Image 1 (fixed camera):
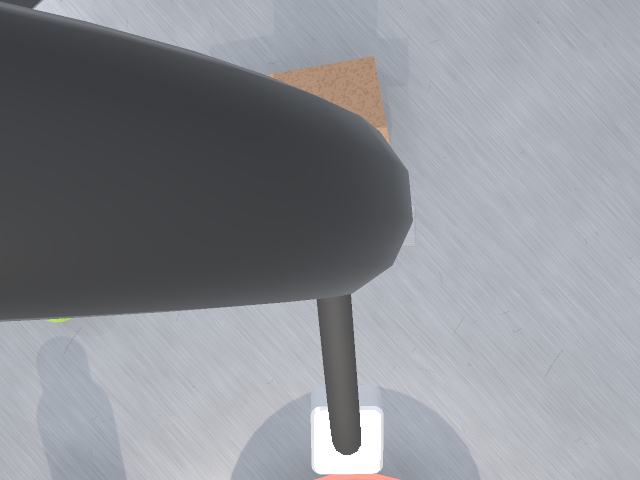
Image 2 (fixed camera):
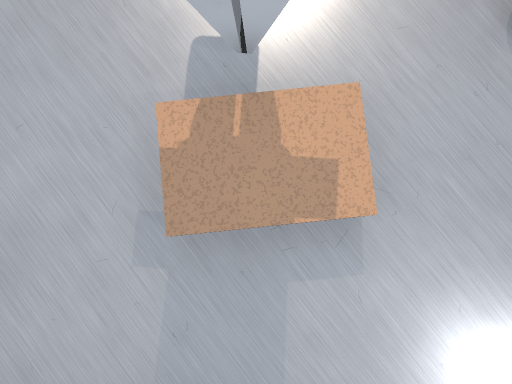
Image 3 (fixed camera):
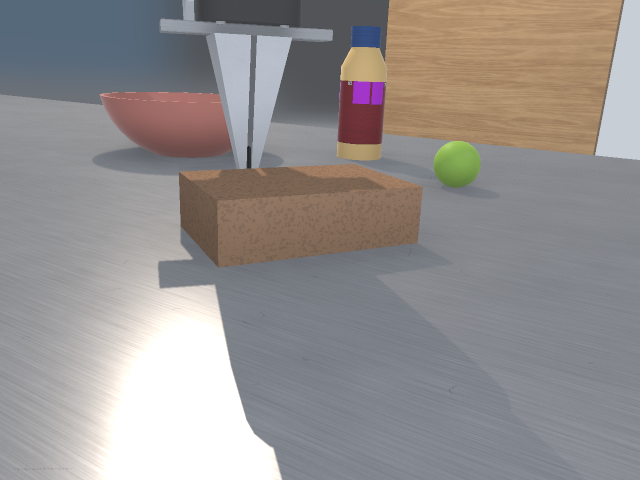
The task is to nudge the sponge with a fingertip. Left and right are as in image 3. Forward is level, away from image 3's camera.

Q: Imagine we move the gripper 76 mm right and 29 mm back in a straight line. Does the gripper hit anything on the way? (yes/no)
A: yes
